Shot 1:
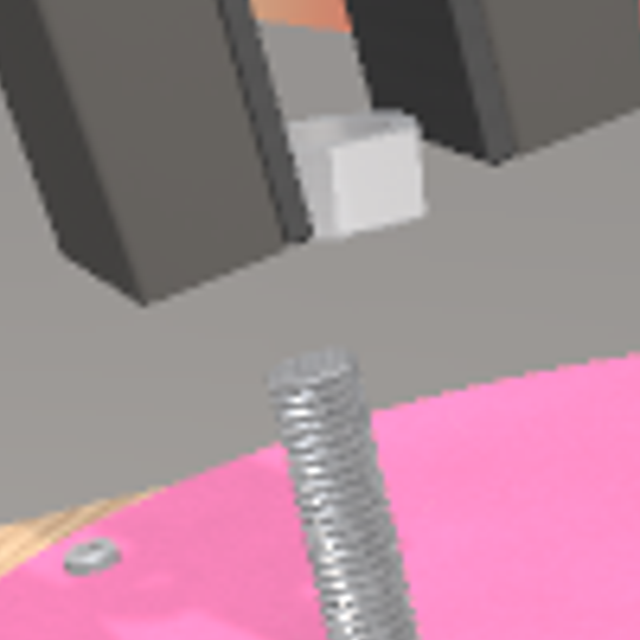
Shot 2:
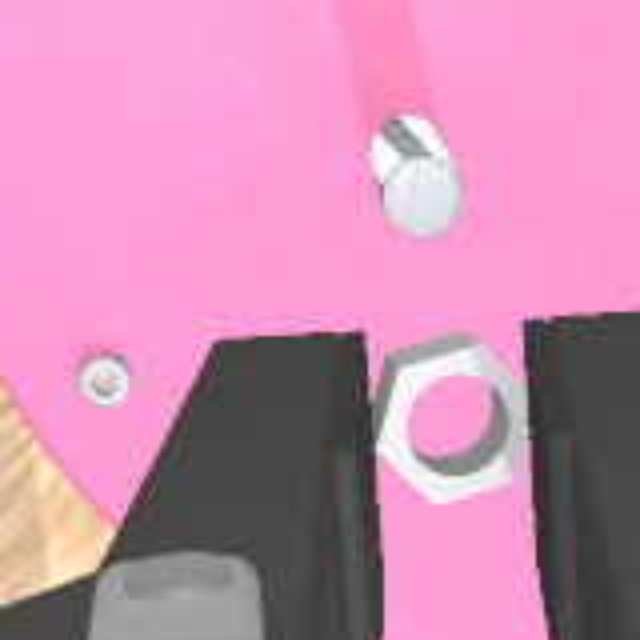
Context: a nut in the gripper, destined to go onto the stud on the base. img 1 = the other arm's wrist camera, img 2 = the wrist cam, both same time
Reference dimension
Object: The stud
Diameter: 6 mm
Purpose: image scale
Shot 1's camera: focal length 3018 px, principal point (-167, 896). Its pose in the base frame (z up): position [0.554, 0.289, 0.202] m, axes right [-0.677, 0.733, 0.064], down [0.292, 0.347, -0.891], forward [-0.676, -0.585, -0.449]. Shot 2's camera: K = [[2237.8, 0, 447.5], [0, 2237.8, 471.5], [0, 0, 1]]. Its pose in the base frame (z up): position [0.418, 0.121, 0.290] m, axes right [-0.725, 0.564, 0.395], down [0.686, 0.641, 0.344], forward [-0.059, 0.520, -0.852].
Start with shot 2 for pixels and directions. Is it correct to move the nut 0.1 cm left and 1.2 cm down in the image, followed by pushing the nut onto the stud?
Not yet. That move goes the wrong way. Swing the nut's tail end 7.6° left, pivoting on its leading end. Move the nut 0.1 cm left and 1.2 cm up in the image. Then push it straight on.
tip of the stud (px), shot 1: (311, 365)
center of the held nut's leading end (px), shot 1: (338, 221)
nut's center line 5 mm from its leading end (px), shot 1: (330, 132)
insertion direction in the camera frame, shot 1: [0.28, 0.87, 0.40]
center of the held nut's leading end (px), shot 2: (442, 406)
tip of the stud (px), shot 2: (422, 197)
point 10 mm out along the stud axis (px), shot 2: (430, 223)
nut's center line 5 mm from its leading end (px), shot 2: (457, 425)
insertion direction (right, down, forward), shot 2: [-0.07, -0.29, 0.95]
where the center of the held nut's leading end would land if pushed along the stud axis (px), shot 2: (432, 365)
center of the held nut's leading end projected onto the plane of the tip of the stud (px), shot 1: (380, 407)
